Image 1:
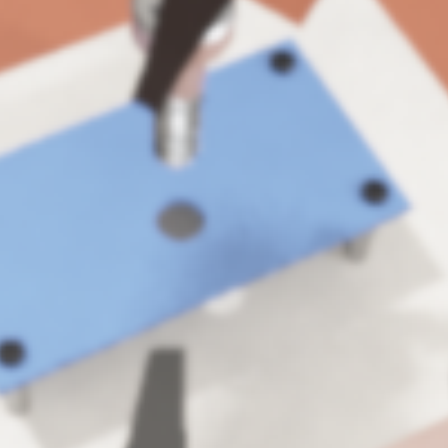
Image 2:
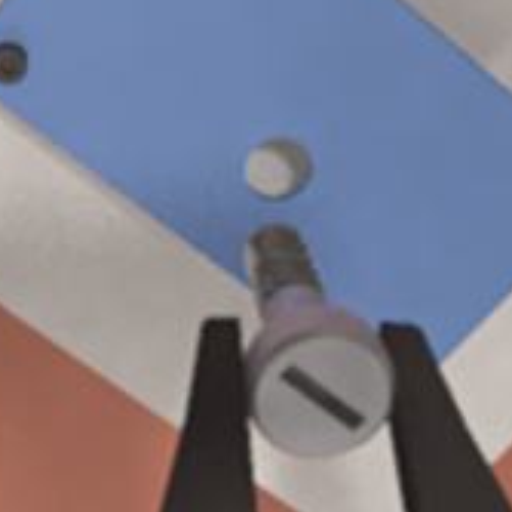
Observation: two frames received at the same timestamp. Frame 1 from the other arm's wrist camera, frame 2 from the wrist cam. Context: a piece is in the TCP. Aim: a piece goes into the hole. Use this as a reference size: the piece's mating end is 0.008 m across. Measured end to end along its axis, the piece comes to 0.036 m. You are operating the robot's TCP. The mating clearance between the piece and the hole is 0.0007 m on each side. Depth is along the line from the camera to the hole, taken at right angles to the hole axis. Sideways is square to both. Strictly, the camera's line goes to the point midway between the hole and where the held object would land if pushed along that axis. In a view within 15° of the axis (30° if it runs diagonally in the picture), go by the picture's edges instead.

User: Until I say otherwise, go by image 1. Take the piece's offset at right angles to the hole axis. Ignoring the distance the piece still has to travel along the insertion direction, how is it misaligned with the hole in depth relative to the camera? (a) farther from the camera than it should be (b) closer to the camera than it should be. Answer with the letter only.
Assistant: b

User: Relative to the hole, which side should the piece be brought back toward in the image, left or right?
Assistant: Right
